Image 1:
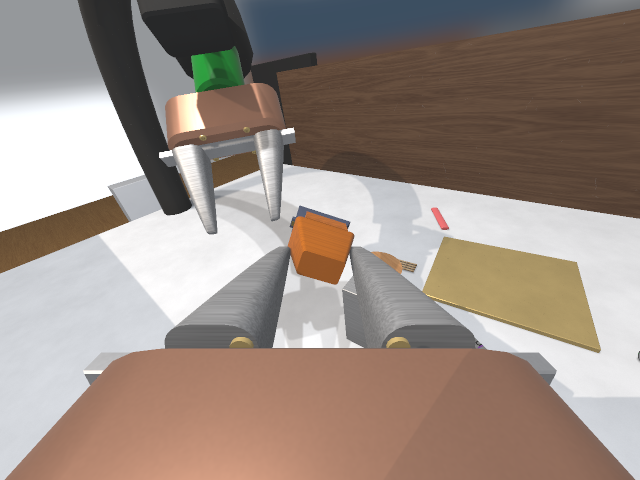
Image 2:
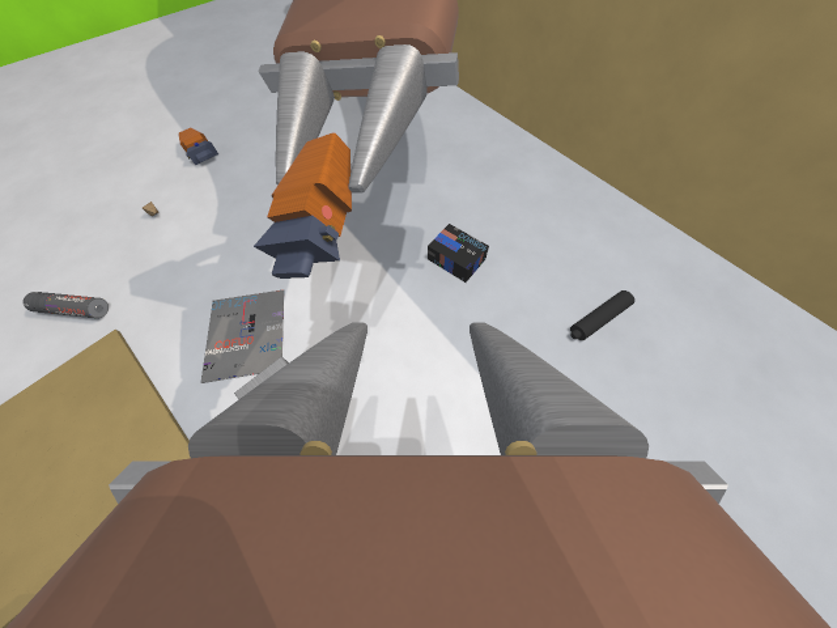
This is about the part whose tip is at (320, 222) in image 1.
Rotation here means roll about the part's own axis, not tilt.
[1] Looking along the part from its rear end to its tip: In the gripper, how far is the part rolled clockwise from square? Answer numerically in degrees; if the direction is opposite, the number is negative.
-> 18.3
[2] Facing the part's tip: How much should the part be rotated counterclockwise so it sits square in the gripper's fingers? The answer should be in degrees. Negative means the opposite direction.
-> -18.3
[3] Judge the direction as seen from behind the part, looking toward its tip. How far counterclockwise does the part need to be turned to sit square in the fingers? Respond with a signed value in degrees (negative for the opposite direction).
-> 18.3
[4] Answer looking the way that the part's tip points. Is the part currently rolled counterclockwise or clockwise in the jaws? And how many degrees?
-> Clockwise, 18.3°
